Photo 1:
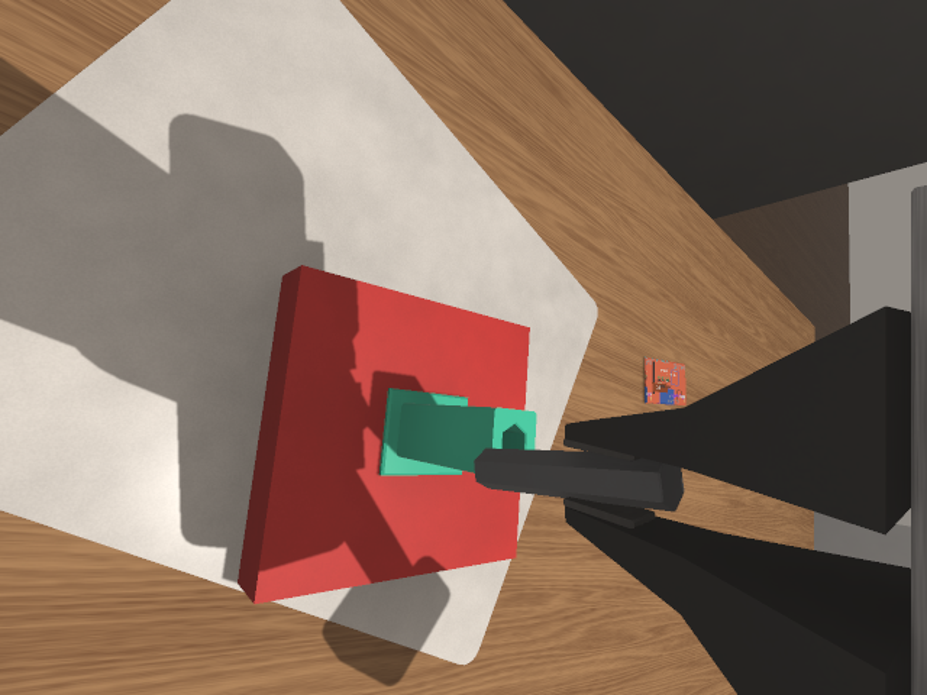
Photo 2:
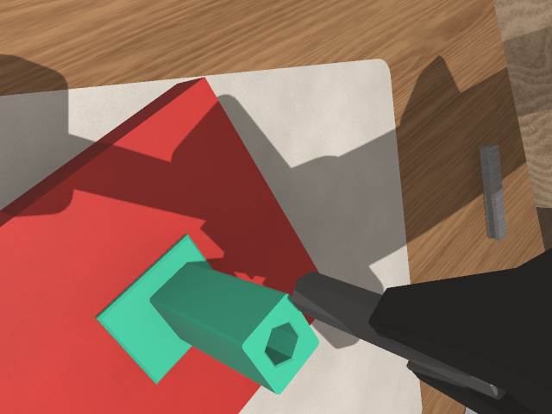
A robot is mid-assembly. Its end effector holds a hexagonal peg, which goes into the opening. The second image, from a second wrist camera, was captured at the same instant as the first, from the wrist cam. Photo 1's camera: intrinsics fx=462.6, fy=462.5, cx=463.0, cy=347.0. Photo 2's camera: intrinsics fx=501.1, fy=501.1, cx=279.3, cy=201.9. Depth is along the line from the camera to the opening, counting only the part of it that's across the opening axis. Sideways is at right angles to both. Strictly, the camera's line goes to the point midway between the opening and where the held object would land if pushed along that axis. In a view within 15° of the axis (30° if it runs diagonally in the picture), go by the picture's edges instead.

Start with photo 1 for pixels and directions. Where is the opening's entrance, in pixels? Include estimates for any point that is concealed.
(514, 442)

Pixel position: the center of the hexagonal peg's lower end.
(486, 468)

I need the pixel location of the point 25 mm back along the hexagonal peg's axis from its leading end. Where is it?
(550, 473)

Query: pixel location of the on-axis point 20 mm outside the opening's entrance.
(562, 448)

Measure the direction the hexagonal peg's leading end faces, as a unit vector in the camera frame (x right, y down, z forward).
[-0.66, 0.14, 0.74]

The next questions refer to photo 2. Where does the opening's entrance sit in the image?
(283, 344)

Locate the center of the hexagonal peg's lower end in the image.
(306, 291)

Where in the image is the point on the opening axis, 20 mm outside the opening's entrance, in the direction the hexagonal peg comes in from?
(333, 366)

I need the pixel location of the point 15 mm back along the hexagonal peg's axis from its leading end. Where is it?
(344, 306)

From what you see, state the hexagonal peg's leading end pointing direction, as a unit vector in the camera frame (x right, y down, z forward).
[-0.65, -0.14, 0.74]

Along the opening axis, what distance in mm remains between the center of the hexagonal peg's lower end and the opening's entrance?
2.2 mm

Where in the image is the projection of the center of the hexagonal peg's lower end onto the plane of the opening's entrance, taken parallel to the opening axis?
(300, 289)

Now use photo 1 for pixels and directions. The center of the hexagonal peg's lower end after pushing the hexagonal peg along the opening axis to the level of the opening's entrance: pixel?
(481, 467)

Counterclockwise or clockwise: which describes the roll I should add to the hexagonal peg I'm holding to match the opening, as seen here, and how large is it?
Clockwise, 9°.

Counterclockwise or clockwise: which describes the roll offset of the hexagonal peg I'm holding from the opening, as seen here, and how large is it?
Counterclockwise, 9°.

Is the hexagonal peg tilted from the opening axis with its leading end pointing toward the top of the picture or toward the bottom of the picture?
Down

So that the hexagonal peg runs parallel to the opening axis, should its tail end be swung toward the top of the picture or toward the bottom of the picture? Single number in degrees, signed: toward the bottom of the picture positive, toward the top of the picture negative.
5

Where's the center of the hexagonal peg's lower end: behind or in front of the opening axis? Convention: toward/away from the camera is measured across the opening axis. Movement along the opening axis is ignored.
In front

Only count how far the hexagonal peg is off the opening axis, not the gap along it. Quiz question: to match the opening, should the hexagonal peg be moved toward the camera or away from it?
Away from it
